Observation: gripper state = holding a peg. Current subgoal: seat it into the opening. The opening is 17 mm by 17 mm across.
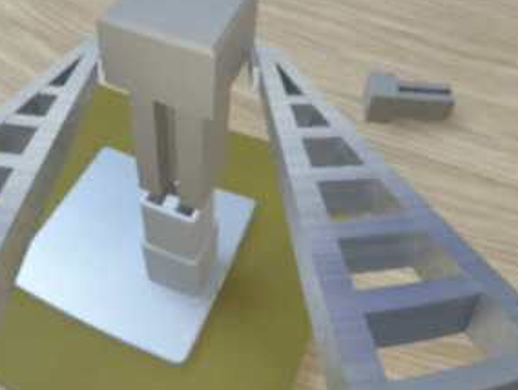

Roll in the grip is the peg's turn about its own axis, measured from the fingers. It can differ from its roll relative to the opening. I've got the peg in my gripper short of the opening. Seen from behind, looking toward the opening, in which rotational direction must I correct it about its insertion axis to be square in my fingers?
Counter-clockwise
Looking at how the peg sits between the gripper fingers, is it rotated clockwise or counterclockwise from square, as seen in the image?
Clockwise
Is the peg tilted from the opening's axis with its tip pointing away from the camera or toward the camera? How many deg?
Away, 1 degree
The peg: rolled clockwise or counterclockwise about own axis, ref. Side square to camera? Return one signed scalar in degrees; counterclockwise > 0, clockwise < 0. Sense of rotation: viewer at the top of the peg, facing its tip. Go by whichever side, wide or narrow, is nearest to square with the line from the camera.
-25
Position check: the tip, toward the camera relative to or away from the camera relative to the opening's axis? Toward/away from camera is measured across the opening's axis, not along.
Toward
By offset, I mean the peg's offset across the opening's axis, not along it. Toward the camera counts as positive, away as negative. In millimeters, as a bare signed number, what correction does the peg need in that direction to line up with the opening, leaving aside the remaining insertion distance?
-25.7
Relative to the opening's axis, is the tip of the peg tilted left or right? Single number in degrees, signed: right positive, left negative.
0
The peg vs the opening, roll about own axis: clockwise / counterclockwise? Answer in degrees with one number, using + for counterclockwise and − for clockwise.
0
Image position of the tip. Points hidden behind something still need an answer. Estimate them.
[183, 178]
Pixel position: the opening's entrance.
[177, 191]
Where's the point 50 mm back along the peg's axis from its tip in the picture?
[181, 23]
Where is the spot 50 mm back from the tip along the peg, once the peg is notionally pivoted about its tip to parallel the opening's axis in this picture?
[181, 21]
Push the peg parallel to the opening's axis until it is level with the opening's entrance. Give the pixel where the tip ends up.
[186, 254]
